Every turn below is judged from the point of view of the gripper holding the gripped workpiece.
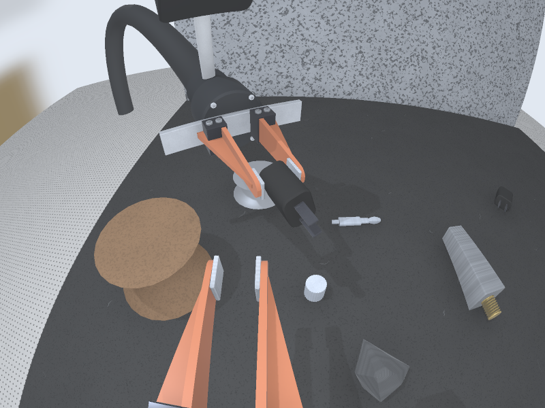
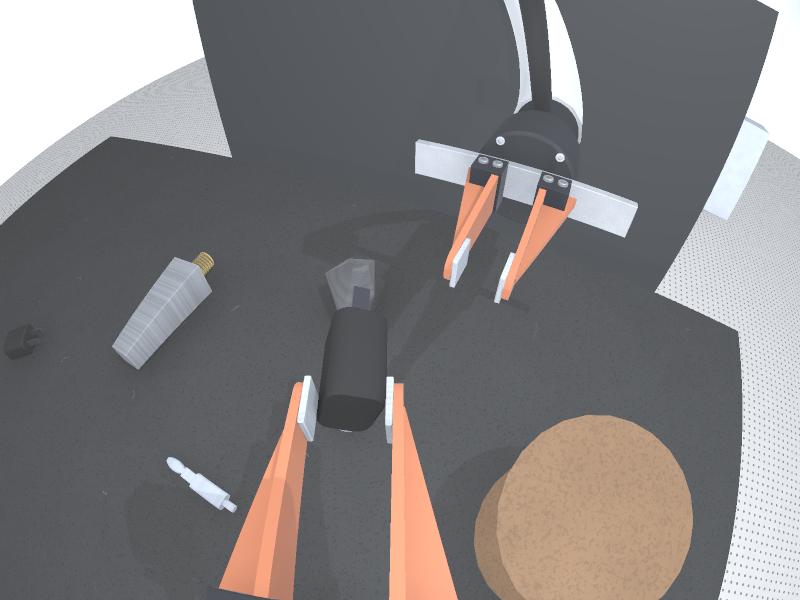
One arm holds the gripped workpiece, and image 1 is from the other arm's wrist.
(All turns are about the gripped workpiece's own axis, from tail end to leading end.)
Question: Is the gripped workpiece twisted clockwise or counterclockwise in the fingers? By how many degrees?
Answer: Clockwise, 19 degrees
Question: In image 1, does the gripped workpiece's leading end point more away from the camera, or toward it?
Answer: Toward
